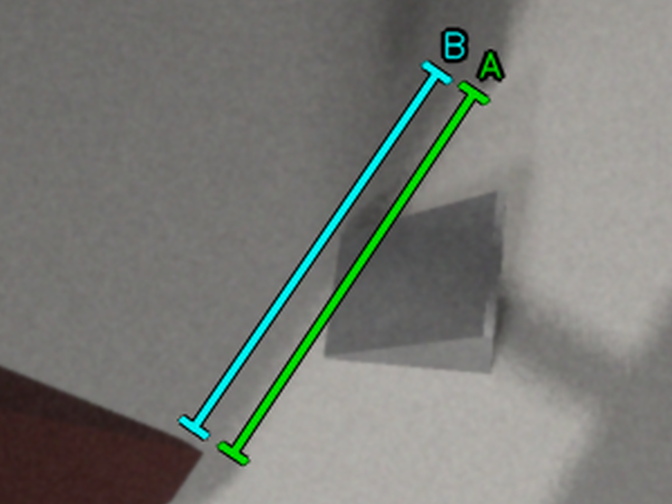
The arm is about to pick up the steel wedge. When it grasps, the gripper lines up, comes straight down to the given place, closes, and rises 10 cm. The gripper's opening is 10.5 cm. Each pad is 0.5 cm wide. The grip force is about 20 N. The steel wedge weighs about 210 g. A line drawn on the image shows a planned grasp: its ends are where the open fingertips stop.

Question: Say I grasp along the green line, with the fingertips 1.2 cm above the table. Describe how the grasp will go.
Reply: It slips out as the fingers close.
